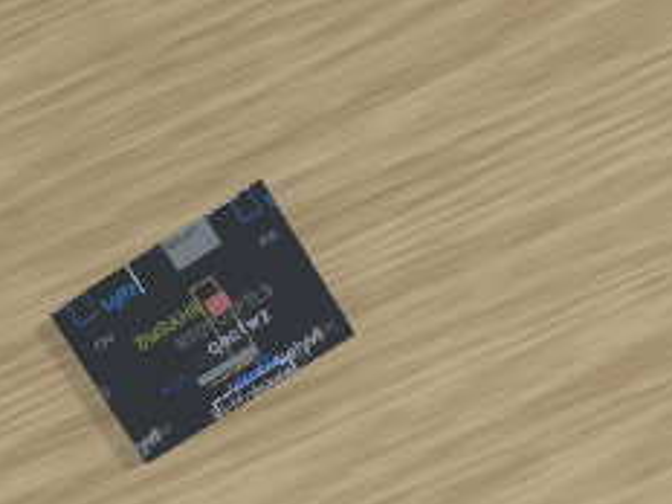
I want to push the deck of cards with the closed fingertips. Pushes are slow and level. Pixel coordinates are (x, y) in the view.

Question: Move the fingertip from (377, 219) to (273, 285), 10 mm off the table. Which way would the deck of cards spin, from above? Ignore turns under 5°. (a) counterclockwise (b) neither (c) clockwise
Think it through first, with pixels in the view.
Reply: In the view, it goes mostly left.
The center of mass is at (205, 325).
The push's line passes through the center of mass.
Pushing left, through the center of mass, slides it with almost no turn.
Answer: b
